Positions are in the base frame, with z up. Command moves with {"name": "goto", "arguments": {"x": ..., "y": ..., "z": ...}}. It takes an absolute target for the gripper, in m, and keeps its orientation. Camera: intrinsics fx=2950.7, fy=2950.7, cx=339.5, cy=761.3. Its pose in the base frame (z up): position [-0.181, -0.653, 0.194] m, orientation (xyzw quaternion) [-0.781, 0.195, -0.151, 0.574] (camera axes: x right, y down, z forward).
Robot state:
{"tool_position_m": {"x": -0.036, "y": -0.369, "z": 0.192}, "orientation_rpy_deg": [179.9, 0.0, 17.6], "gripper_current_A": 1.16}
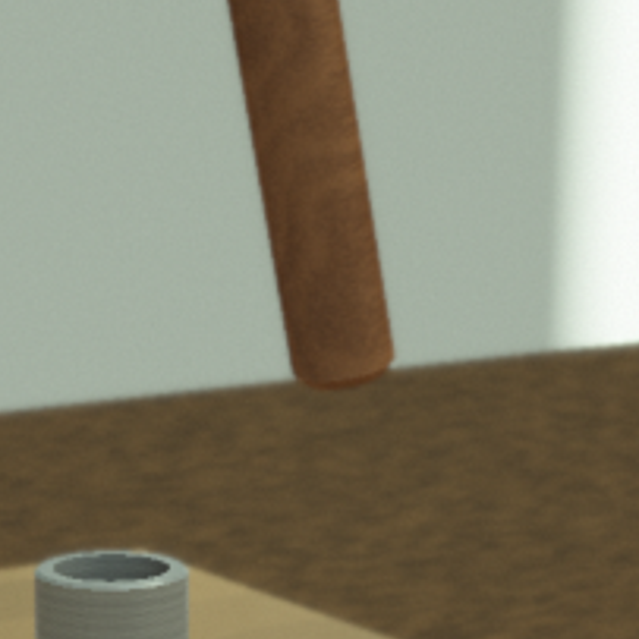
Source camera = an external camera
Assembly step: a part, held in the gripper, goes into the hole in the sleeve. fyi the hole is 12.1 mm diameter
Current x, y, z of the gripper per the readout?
{"x": -0.036, "y": -0.369, "z": 0.192}
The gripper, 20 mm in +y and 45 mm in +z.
{"name": "goto", "arguments": {"x": -0.036, "y": -0.349, "z": 0.237}}
